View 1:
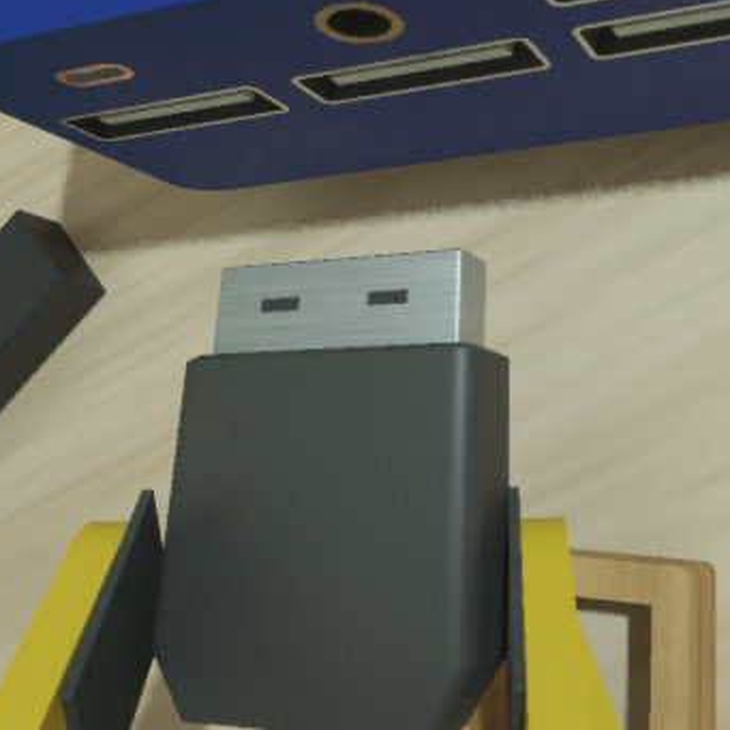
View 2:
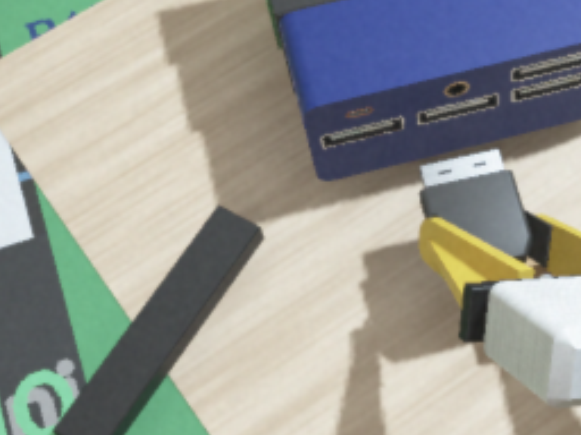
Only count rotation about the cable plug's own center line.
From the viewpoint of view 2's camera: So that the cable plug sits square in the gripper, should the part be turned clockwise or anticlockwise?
clockwise
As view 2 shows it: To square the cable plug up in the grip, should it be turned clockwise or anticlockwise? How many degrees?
22 degrees clockwise
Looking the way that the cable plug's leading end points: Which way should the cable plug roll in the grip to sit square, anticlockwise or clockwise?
clockwise
